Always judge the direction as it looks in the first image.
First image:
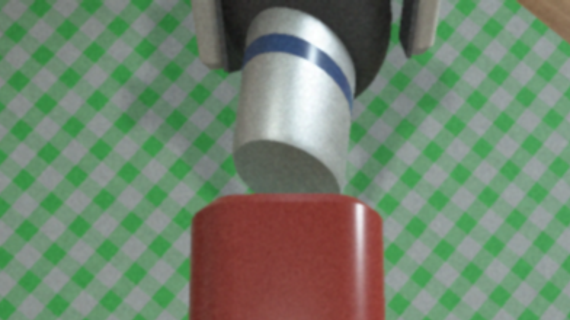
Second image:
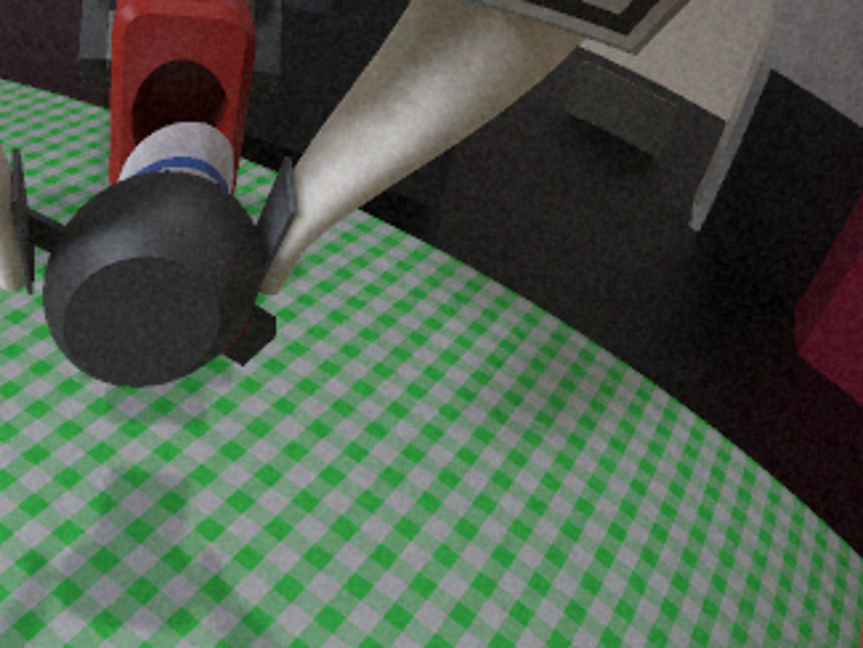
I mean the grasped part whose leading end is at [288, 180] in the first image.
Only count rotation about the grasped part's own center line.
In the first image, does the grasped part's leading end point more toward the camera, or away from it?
Toward

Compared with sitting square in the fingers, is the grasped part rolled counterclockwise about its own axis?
Yes
